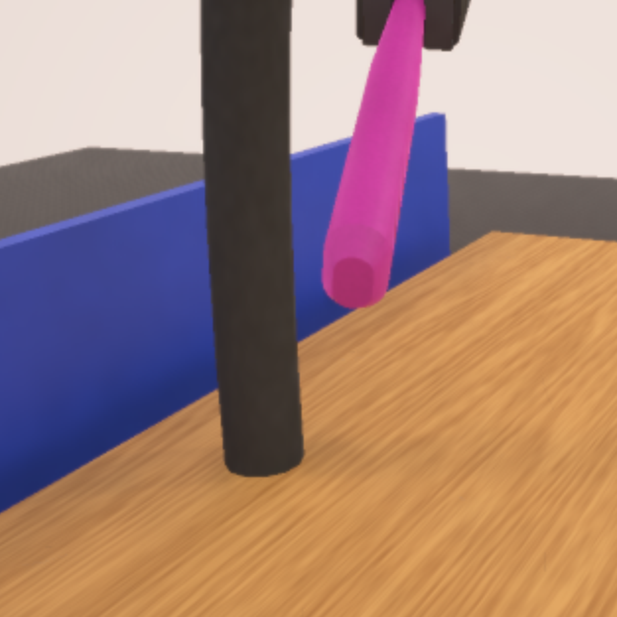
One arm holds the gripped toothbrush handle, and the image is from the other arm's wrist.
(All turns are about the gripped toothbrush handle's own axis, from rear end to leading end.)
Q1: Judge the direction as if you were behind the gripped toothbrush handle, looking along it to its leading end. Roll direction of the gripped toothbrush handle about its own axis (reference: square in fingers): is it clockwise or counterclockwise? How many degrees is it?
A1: 4.1 degrees counterclockwise
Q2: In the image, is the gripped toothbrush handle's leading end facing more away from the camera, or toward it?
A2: toward
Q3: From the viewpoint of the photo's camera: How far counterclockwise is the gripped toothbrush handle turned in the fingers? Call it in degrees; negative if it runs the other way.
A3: -4.1
